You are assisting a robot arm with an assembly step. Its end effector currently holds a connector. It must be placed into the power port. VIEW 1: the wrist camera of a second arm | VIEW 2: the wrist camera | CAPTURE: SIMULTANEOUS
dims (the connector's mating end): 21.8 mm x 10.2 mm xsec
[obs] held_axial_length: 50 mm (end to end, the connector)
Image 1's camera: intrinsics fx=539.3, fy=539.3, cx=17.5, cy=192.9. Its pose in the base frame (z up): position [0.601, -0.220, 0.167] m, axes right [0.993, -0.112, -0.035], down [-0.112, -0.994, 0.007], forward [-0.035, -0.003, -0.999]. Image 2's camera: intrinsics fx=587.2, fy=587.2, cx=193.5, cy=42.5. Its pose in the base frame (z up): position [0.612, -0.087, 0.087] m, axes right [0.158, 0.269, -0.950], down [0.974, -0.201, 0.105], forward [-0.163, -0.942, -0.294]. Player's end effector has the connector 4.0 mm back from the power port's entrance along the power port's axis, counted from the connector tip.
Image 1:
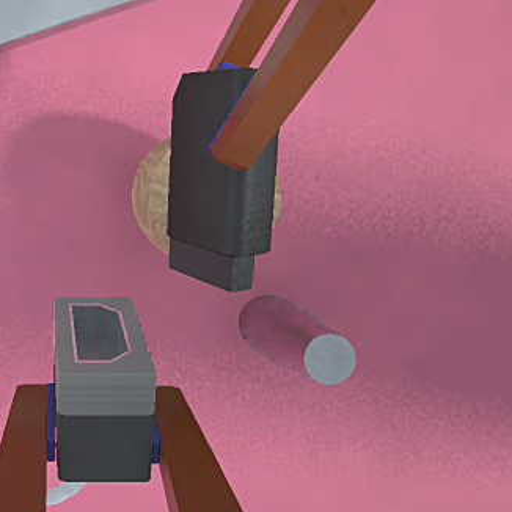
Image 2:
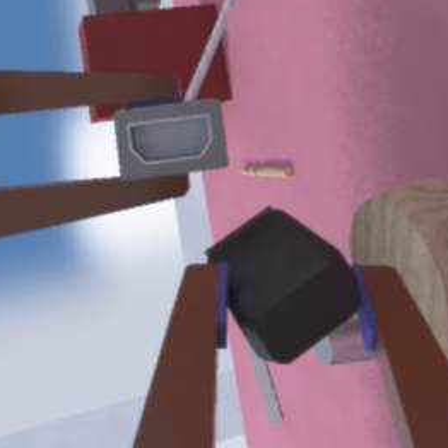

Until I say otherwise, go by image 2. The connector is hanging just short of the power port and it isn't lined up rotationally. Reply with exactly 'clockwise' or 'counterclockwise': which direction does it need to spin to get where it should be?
clockwise

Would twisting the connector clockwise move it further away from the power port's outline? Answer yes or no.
No

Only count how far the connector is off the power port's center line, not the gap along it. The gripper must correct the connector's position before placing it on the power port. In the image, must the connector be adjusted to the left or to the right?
To the left

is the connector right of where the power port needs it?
yes

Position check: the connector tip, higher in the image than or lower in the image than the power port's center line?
lower

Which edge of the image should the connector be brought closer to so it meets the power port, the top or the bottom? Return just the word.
top

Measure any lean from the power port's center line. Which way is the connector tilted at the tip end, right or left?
Left

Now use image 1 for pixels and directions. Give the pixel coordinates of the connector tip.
[213, 277]

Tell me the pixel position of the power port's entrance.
[98, 330]

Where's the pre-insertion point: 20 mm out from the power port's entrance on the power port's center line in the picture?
[100, 247]

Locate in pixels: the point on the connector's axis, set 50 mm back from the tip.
[225, 72]

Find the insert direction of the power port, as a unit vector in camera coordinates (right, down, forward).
[0.03, 0.95, 0.30]

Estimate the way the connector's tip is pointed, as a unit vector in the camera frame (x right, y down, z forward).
[0.00, 0.99, 0.15]

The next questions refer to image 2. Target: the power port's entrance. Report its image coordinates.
[170, 139]

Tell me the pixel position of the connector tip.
[246, 243]

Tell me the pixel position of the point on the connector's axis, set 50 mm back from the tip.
[309, 313]

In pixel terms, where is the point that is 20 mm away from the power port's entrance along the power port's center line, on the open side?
[166, 147]

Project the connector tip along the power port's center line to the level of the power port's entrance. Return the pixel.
[245, 239]

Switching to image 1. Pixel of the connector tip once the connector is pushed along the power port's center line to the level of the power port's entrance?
[212, 291]
